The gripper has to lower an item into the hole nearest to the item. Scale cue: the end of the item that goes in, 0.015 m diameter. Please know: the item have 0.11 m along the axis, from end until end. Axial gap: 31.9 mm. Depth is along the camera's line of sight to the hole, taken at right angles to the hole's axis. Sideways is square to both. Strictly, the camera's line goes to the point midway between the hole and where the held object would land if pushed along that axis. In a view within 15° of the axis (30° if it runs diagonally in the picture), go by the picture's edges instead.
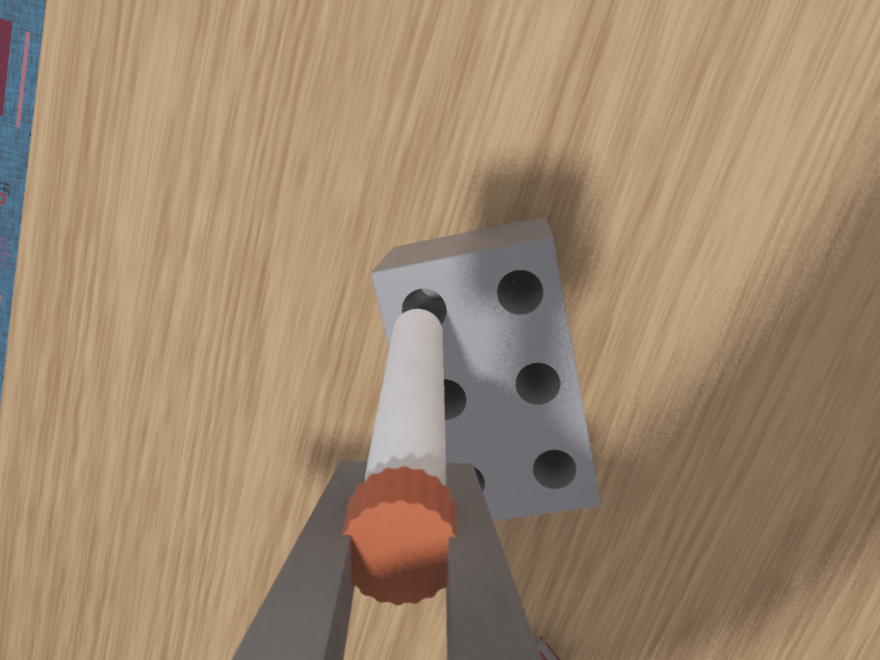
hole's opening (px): [424, 310]
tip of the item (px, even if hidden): [417, 331]
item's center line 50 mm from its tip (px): [412, 397]
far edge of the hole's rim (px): [415, 330]
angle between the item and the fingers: 0 degrees
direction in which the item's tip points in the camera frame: [-0.01, -0.29, 0.96]
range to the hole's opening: 24.7 cm
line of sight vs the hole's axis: 16 degrees
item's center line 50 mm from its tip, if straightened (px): [392, 393]
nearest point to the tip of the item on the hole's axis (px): [412, 337]
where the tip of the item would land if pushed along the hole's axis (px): [428, 305]

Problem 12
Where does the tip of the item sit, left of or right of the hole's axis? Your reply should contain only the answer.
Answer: right

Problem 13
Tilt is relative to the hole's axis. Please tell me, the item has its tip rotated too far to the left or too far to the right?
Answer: Too far to the left.

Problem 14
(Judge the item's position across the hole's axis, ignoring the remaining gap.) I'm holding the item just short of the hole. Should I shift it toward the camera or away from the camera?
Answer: I should shift it away from the camera.

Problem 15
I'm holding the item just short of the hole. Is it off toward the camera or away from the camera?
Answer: It's off toward the camera.
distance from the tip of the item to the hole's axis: 2.6 mm
